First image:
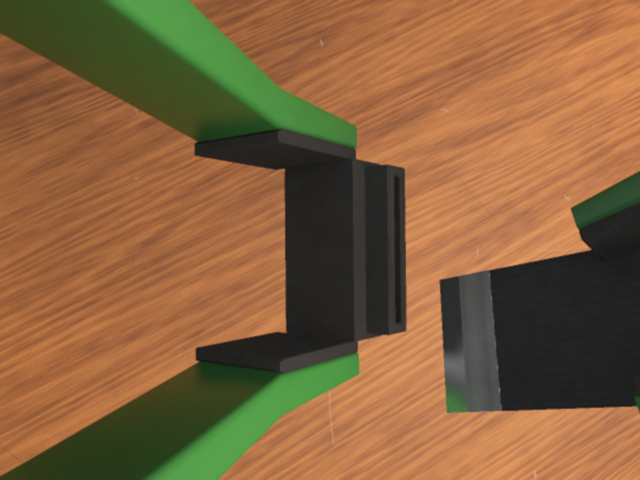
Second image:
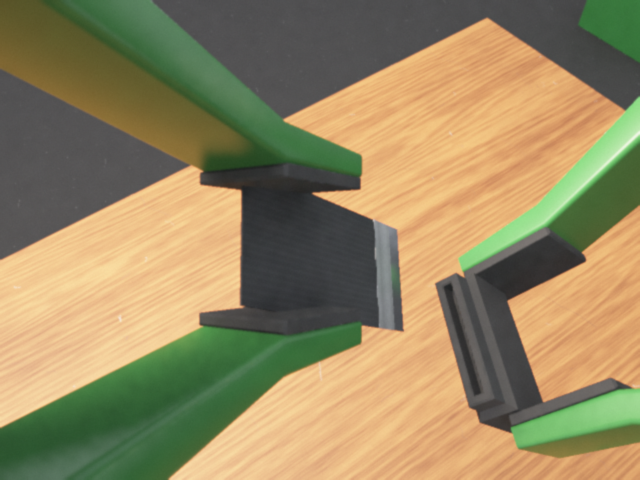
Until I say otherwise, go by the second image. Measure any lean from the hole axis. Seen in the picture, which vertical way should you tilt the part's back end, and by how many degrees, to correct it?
Up, 7°

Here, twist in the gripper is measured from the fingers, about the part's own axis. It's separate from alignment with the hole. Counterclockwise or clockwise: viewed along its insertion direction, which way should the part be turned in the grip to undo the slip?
It should be turned clockwise in the grip.

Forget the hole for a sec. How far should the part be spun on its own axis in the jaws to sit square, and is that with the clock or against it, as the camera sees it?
11 degrees with the clock

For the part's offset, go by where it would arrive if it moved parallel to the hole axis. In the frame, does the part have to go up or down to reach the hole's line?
It has to go down in the frame.

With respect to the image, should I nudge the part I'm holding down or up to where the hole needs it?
down

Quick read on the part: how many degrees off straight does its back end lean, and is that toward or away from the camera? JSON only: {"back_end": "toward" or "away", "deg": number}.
{"back_end": "toward", "deg": 9}

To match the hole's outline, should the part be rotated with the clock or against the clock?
against

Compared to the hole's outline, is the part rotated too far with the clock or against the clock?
with

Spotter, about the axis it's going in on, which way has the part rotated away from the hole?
Clockwise

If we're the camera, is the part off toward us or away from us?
away from us

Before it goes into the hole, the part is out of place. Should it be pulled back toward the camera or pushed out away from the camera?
Pulled back
